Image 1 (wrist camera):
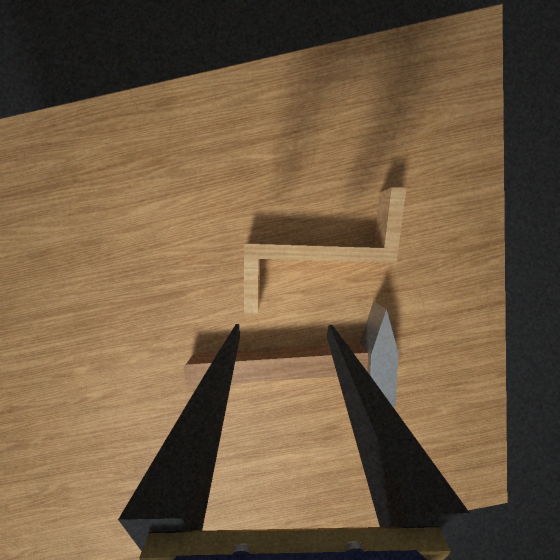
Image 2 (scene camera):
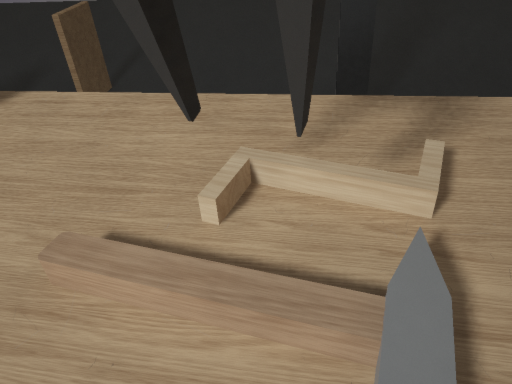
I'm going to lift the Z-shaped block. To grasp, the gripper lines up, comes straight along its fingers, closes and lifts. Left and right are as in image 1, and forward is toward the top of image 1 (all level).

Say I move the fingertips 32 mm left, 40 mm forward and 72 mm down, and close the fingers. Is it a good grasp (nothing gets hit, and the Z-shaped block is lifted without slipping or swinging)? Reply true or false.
true
